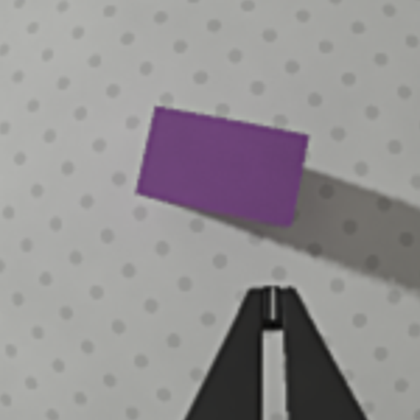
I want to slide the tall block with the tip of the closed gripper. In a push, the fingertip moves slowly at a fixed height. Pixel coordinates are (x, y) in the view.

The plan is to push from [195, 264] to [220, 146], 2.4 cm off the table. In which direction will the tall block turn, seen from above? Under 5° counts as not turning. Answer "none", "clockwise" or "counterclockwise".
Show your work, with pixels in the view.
In the view, it goes mostly up.
The center of mass is at [230, 176].
The push's line passes left of the center of mass.
Pushing up, left of the center of mass, turns it clockwise.
Answer: clockwise
